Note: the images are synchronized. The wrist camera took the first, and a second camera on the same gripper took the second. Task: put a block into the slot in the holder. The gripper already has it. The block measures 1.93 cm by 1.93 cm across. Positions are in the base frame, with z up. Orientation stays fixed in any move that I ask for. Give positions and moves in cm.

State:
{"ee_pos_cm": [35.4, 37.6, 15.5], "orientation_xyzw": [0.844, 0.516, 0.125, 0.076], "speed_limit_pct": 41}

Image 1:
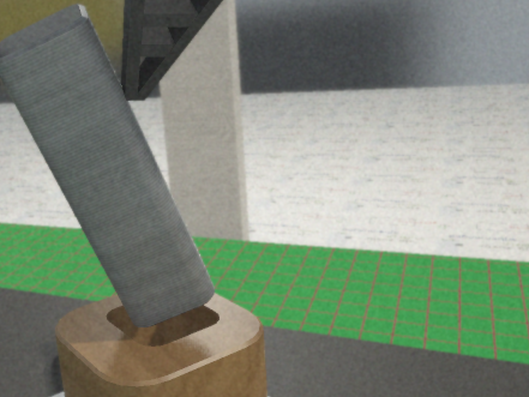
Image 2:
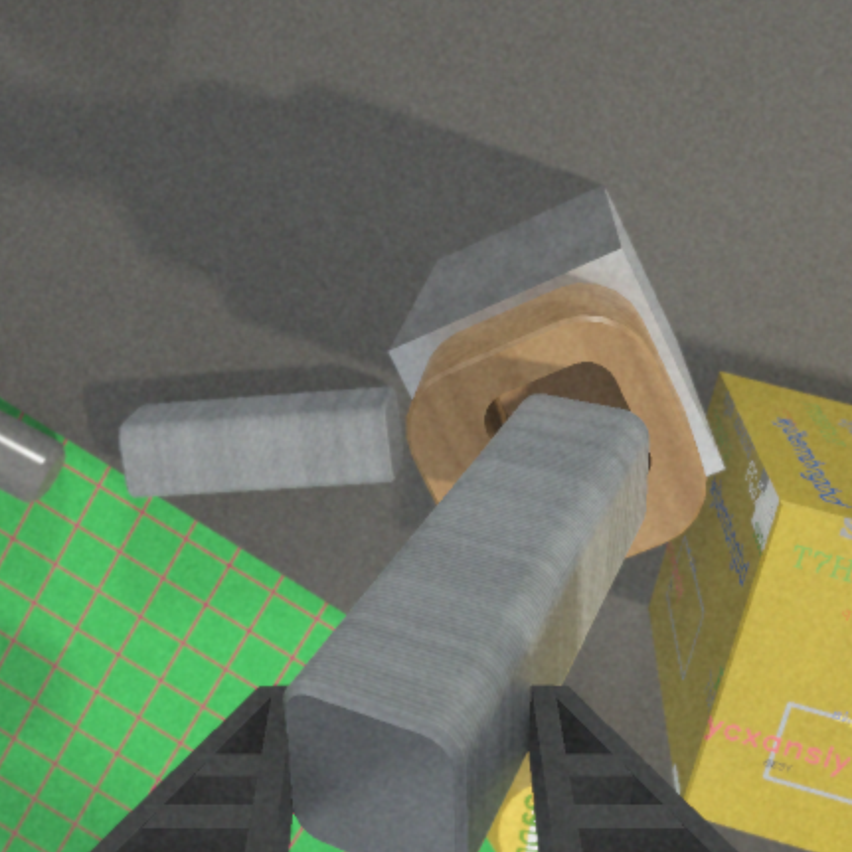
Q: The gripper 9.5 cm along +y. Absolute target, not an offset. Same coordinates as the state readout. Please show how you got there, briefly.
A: Now at [35.4, 37.6, 15.5]
Move by [0.0, 9.5, 0.0]
x: 35.4 + 0.0 = 35.4
y: 37.6 + 9.5 = 47.1
z: 15.5 + 0.0 = 15.5
Answer: [35.4, 47.1, 15.5]
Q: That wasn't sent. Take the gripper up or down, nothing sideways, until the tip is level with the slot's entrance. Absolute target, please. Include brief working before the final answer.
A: Now at [35.4, 37.6, 15.5]
Move by [0.0, 0.0, -0.6]
x: 35.4 + 0.0 = 35.4
y: 37.6 + 0.0 = 37.6
z: 15.5 - 0.6 = 14.9
Answer: [35.4, 37.6, 14.9]
